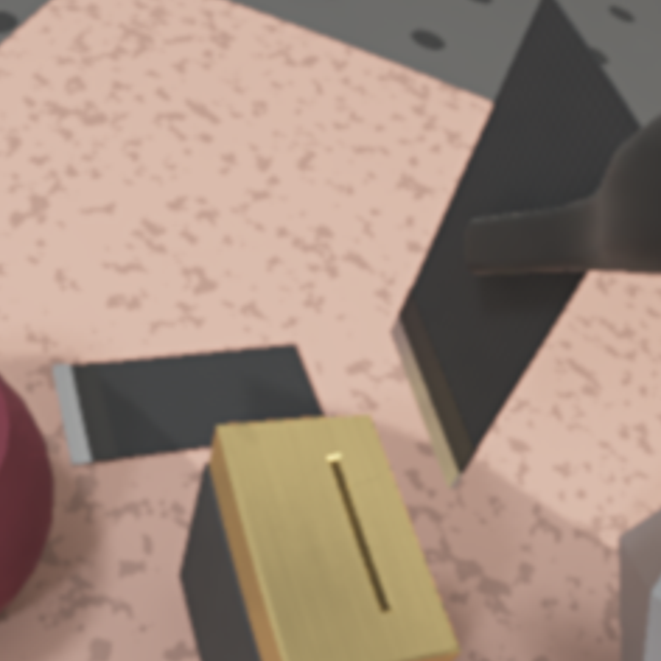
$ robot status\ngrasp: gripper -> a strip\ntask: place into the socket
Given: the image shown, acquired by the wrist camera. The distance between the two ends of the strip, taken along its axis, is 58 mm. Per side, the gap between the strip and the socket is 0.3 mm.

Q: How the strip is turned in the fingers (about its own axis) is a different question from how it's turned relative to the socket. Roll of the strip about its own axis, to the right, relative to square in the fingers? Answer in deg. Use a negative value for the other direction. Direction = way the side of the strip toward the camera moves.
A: 0

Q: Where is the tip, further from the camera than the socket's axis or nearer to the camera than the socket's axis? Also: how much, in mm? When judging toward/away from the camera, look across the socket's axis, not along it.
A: 7.8 mm further

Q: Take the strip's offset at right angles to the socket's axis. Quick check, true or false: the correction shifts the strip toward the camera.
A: True

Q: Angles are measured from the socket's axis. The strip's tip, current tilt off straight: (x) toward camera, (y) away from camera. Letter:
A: y

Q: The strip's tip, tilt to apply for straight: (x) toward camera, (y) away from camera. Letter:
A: x
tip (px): (420, 406)
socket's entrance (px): (359, 531)
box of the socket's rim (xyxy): [329, 457, 392, 611]
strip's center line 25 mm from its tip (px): (482, 287)
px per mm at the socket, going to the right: 6.8
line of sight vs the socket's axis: 34 degrees
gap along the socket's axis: 22.0 mm
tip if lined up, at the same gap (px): (401, 446)
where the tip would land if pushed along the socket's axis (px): (377, 493)
